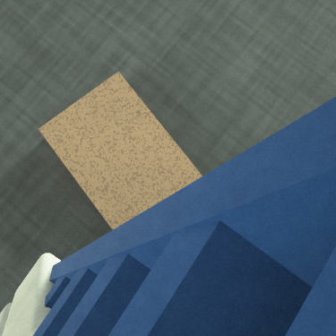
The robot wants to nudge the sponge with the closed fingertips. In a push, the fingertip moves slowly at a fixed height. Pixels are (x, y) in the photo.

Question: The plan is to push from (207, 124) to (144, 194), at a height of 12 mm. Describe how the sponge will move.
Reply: It slides, and turns clockwise by about 35° (seen from above).
